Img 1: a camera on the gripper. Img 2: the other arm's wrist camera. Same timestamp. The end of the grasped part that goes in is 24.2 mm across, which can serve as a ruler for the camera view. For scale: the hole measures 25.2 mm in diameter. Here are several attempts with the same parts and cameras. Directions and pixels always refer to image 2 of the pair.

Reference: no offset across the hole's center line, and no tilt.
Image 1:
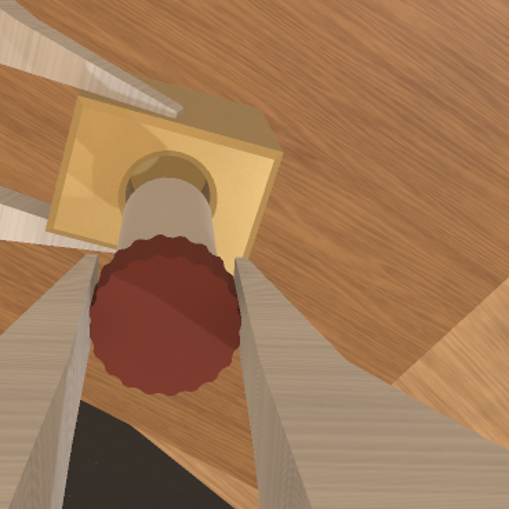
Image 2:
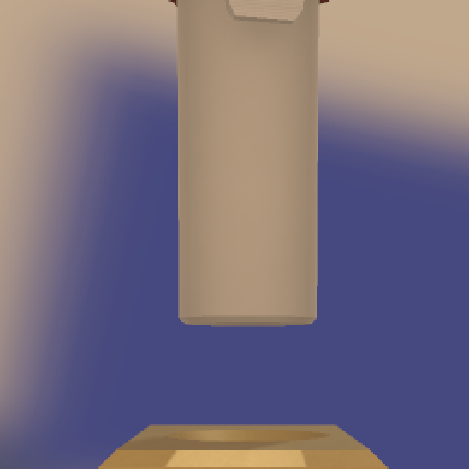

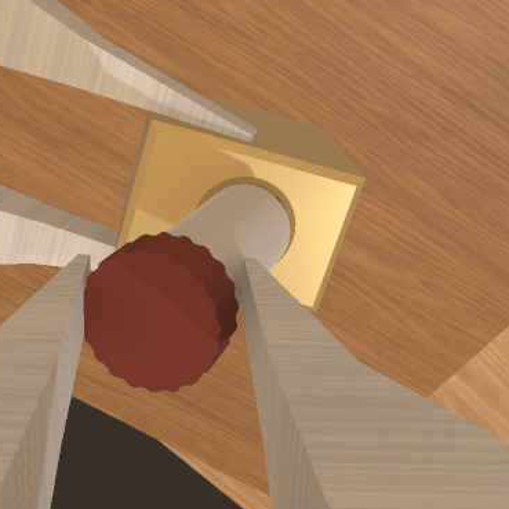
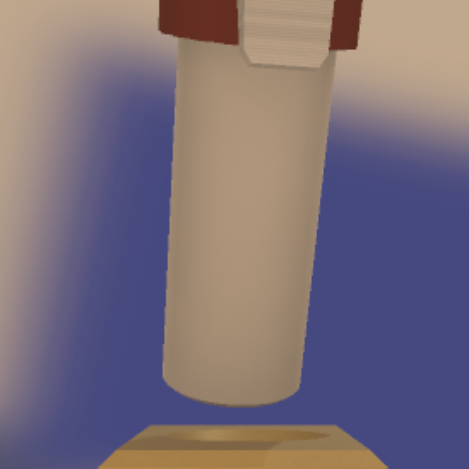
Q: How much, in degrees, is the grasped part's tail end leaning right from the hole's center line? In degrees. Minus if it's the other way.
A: 4
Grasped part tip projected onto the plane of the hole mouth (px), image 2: x=231, y=435

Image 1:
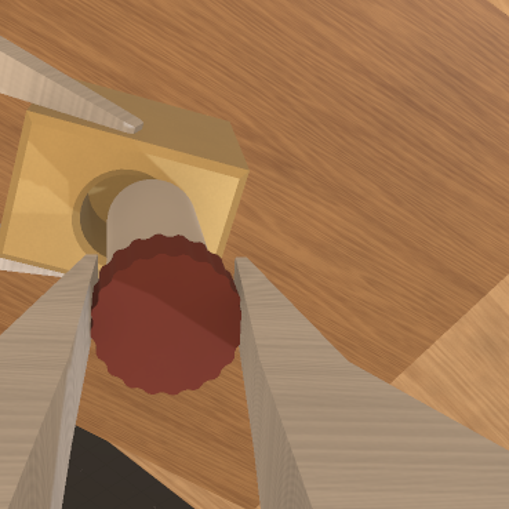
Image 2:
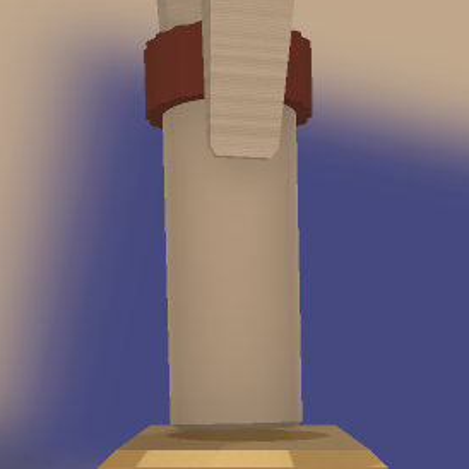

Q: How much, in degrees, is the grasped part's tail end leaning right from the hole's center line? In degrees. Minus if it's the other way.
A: -1
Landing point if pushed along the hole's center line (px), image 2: x=236, y=432
